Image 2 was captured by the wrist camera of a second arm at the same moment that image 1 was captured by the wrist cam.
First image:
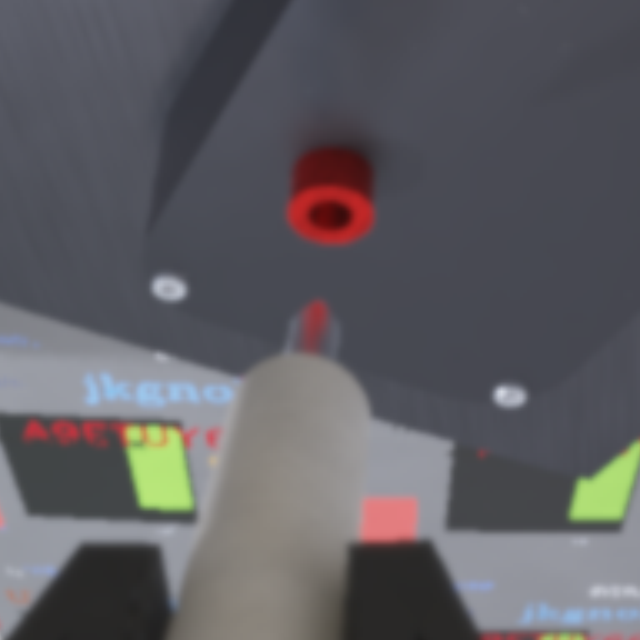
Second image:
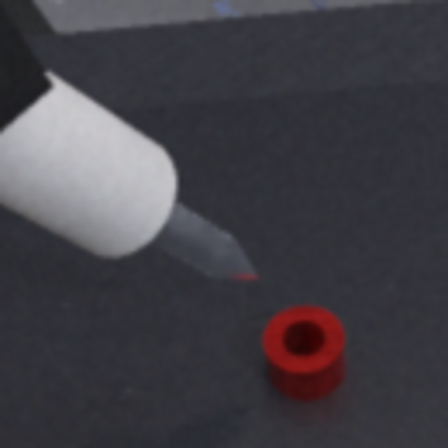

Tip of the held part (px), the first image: [319, 302]
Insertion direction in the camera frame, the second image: [0.07, 0.63, 0.77]
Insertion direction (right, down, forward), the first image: [0.00, -0.76, 0.65]
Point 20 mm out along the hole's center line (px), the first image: [322, 365]
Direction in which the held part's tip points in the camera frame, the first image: [0.00, -0.33, 0.94]
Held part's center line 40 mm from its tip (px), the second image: [27, 140]
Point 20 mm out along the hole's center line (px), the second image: [292, 230]
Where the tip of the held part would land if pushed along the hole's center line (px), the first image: [326, 182]
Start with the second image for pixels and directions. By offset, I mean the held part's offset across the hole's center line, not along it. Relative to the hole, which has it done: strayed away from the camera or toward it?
toward
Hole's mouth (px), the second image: [303, 338]
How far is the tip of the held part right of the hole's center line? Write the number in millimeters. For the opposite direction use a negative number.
-4.7
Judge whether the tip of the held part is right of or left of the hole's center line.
Left
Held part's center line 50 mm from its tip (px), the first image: [271, 580]
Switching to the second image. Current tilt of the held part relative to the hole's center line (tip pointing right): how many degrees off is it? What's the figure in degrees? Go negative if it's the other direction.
+26
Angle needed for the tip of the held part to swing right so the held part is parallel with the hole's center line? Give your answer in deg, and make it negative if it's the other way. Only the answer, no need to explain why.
-26
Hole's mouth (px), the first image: [330, 215]
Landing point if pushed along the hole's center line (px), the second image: [265, 361]
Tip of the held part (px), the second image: [254, 276]
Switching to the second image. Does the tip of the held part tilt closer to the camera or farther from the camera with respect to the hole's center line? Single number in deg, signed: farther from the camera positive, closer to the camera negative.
+14
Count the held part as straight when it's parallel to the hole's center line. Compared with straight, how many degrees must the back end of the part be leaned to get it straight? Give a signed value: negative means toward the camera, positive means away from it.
+14°
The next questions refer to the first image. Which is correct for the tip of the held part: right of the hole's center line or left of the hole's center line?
Left
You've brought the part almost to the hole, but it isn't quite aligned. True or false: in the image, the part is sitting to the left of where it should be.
True
